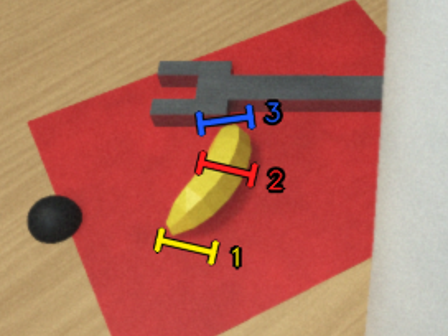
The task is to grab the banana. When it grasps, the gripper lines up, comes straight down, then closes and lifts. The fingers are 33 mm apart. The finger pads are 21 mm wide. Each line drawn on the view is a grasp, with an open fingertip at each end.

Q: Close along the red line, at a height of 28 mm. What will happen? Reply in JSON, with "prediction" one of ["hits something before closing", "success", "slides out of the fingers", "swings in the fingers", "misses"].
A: {"prediction": "misses"}
